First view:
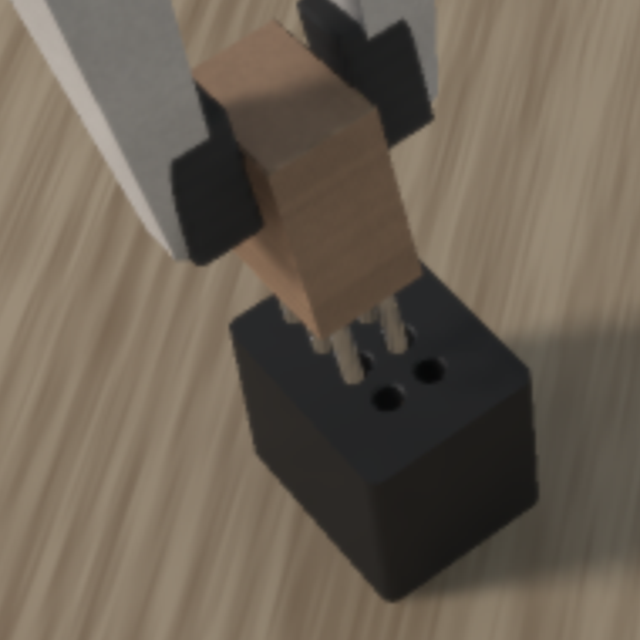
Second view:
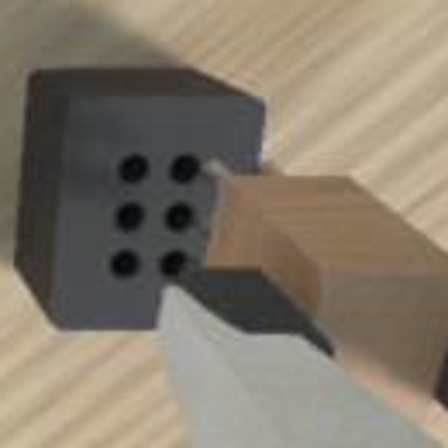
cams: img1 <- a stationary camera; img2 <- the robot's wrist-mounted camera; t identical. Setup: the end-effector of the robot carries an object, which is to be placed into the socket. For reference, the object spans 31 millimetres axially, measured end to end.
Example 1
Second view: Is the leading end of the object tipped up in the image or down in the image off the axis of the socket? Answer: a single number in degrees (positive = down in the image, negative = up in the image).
-7
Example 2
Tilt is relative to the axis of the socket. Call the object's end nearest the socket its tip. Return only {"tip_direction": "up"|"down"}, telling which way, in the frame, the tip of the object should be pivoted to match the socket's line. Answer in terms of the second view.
{"tip_direction": "down"}
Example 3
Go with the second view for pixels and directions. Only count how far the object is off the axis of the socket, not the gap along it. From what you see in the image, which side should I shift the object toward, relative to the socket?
The left
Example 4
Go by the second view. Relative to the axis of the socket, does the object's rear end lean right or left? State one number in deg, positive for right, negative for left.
3
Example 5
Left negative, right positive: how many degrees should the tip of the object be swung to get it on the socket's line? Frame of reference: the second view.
3°
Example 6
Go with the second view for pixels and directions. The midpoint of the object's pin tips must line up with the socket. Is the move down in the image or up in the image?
Down
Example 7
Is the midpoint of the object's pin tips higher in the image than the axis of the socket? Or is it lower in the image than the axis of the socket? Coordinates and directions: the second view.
Higher
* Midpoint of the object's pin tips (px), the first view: (345, 330)
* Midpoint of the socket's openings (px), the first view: (378, 350)
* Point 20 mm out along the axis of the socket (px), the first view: (360, 220)
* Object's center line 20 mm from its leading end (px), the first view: (299, 184)
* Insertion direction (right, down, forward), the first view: [0.06, 0.69, 0.72]
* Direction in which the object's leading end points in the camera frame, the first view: [0.18, 0.73, 0.66]
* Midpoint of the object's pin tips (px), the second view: (227, 219)
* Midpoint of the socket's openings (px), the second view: (154, 217)
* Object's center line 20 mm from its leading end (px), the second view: (311, 306)
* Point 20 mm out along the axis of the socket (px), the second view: (215, 270)
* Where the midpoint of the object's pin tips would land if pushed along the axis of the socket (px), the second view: (199, 198)
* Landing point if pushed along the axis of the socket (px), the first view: (354, 386)
